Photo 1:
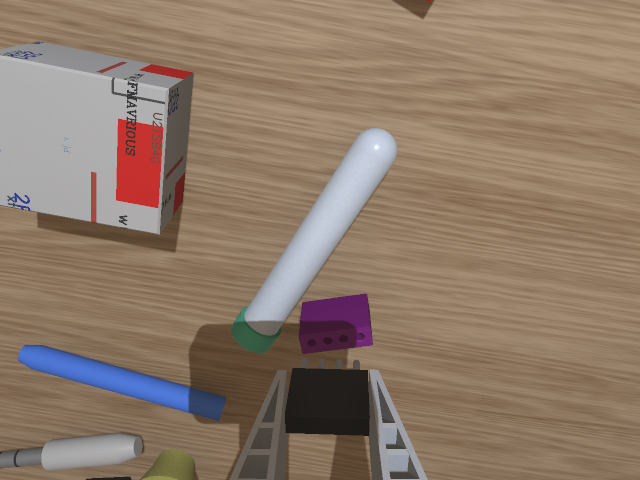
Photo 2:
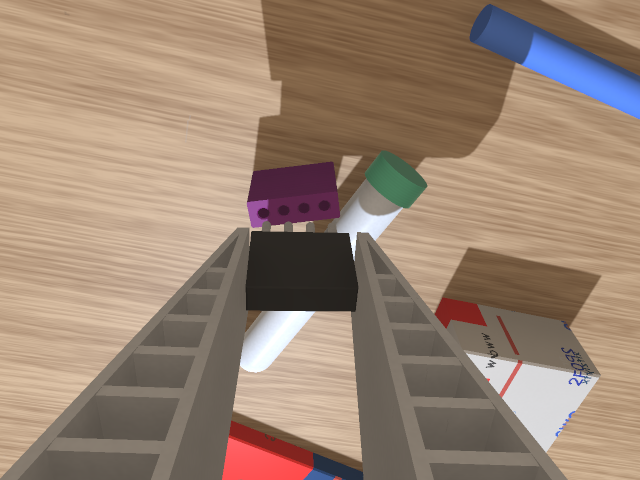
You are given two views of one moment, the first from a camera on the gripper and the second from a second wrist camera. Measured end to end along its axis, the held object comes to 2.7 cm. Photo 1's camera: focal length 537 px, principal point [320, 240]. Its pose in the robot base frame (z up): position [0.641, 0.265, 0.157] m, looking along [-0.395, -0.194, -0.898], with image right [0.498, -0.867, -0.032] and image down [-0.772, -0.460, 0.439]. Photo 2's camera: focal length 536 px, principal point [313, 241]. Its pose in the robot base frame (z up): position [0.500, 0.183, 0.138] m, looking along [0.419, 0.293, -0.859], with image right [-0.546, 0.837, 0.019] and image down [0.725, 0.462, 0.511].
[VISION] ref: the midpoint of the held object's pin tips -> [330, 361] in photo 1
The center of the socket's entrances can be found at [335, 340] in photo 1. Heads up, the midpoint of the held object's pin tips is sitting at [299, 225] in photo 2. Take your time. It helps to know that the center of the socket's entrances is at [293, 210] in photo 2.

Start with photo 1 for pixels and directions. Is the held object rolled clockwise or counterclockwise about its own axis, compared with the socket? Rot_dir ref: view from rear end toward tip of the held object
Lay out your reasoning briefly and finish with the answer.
Across its tip, its midline runs from [302, 361] to [359, 362]
Matched to the socket, that would run from [303, 365] to [359, 358]
So it's rolled about 10° clockwise
So: clockwise
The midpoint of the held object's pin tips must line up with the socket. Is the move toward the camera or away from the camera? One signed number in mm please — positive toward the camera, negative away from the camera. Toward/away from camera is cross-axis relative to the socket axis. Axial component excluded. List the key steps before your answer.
Photo 1: tip at [330, 361], socket at [335, 340]
Photo 2: tip at [299, 225], socket at [293, 210]
Let g be the gap along the axis, d the offset away from photo 1's camera, and s the offset to the right in photo 1
s ≈ -1.4 mm
In photo 1 it looks 6.3 mm out along the axis: 0.6 g + 0.8 d + 0.01 s = 6.3
In photo 2 it looks 3.6 mm out along the axis: 0.46 g - 0.89 d - 0.01 s = 3.6
Solving: g = 9.4 mm, d = 0.8 mm
So: +0.8
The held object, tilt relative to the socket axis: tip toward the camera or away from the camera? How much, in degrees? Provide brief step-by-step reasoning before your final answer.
Tip at [330, 361]
20 mm back along its center line: [328, 407]
If it were straight, that would be at [329, 410]
The difference has a component of 2.9 px toward the camera
At about 2.88 px/mm, that's 2.9 / 2.88 = 1.0 mm
Its rear end leans asin(1.0 / 20) = 3° that way, so its tip points away from the camera
So: 3° away
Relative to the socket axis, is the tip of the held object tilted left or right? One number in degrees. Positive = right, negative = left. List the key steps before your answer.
Tip at [330, 361]
20 mm back along its center line: [328, 407]
If it were straight, that would be at [329, 410]
The difference has a component of 1.8 px left
At about 3.78 px/mm, that's 1.8 / 3.78 = 0.5 mm
Its rear end leans asin(0.5 / 20) = 1° that way, so its tip points right
So: +1
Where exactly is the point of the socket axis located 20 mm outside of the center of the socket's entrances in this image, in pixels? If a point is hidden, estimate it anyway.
[335, 383]
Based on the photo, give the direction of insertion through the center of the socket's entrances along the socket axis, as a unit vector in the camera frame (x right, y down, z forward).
[0.03, -0.44, 0.90]
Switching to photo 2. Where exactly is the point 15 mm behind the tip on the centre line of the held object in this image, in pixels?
[300, 263]
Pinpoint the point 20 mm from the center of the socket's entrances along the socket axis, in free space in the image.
[292, 252]
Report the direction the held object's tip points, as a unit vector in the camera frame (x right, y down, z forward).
[-0.04, -0.55, 0.83]
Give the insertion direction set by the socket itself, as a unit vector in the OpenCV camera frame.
[-0.02, -0.51, 0.86]
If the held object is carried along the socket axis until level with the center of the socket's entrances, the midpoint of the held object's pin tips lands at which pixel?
[299, 207]
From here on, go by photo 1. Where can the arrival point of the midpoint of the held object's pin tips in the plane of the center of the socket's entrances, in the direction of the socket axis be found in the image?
[331, 342]
